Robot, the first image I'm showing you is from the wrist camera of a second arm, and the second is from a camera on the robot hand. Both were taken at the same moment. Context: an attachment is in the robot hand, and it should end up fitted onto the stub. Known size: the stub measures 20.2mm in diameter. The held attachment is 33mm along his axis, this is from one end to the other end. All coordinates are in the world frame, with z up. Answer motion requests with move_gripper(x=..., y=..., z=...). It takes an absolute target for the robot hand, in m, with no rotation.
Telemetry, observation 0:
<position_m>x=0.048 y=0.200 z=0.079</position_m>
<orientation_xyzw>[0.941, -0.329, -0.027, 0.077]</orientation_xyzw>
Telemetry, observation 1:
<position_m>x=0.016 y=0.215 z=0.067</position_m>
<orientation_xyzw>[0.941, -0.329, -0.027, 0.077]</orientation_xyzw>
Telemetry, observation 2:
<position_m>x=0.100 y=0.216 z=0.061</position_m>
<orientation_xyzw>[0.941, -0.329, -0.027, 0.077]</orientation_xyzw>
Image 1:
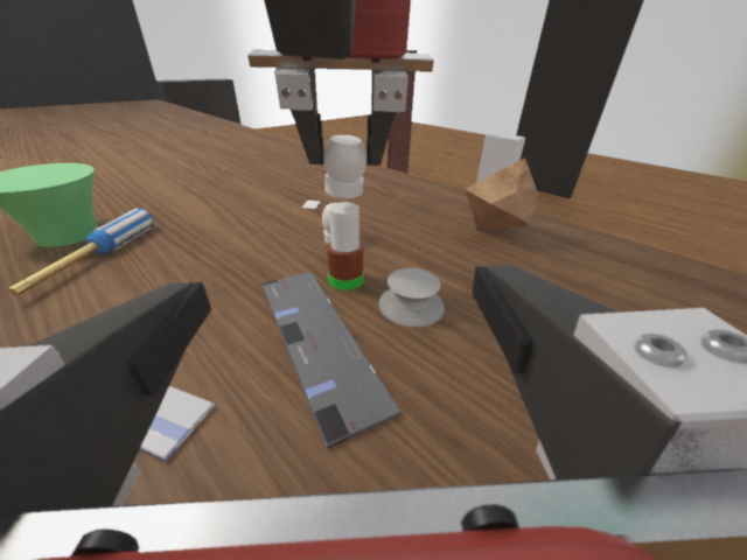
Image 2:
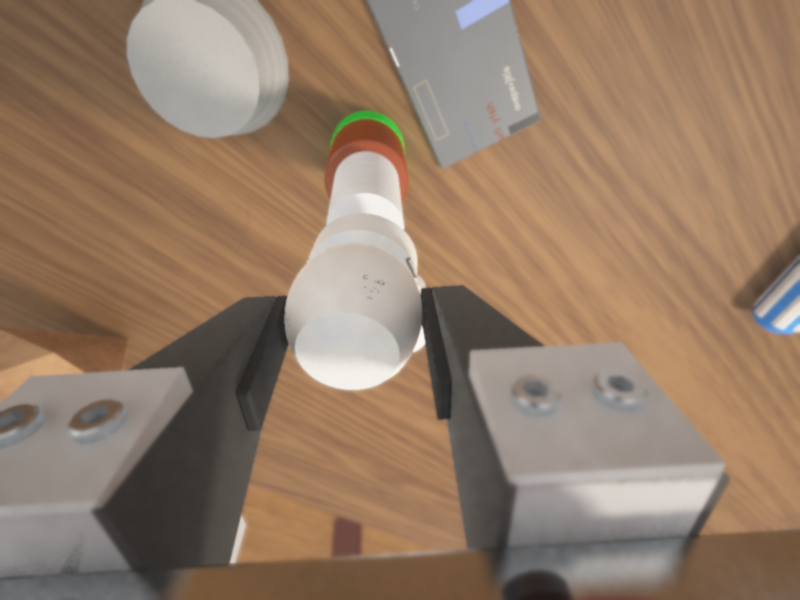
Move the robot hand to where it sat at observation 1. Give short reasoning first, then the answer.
Now at x=0.100 y=0.216 z=0.061
Move by x=-0.084 y=-0.001 z=0.006
x: 0.100 - 0.084 = 0.016
y: 0.216 - 0.001 = 0.215
z: 0.061 + 0.006 = 0.067
So: move_gripper(x=0.016, y=0.215, z=0.067)

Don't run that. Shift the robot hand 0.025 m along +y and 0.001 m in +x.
move_gripper(x=0.101, y=0.241, z=0.061)
